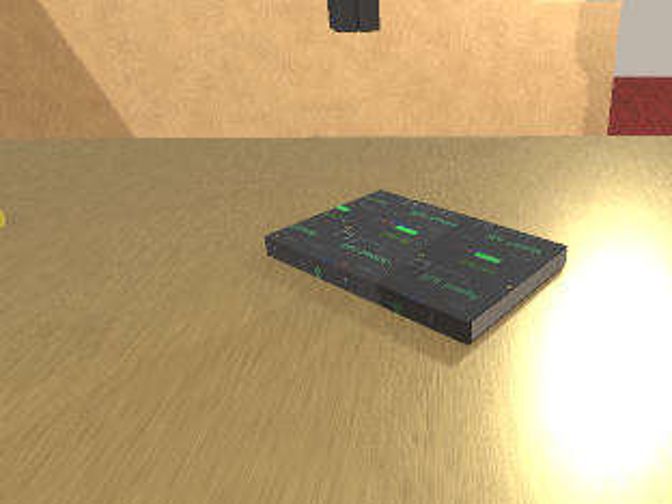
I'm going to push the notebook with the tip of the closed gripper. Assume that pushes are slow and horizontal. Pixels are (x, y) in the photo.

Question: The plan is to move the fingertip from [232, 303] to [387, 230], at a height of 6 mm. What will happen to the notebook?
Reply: It slides, and turns clockwise by about 35° (seen from above).

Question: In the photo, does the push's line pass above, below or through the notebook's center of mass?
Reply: Above it

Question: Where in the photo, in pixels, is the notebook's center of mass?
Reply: [414, 250]

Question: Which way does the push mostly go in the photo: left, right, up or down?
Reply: right
